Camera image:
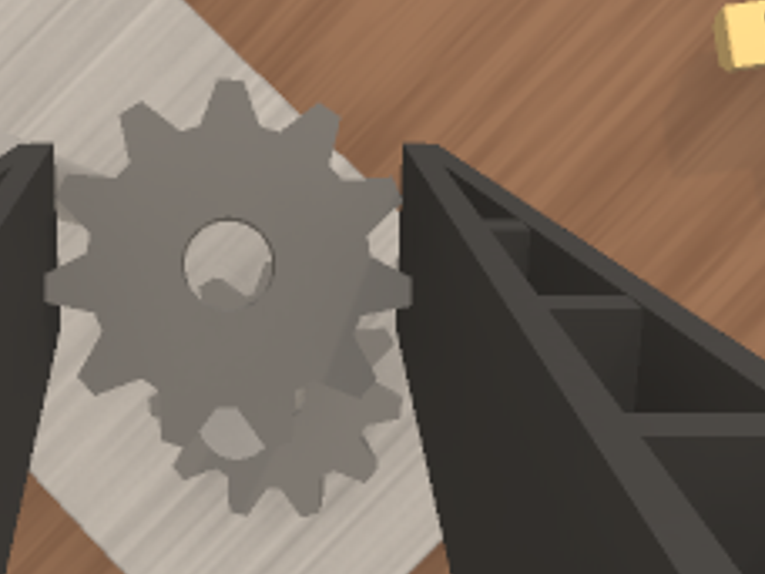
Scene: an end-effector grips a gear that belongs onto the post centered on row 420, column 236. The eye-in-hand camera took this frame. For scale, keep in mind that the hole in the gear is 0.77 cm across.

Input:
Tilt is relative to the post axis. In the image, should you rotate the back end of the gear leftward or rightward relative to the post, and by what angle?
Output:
Leftward, 6°

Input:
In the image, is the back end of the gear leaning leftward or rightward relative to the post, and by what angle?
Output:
Rightward, 6°

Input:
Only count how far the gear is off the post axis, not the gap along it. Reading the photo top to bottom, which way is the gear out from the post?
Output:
Toward the top

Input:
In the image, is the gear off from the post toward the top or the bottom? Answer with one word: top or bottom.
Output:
top

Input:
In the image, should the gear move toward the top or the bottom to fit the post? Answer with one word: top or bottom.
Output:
bottom
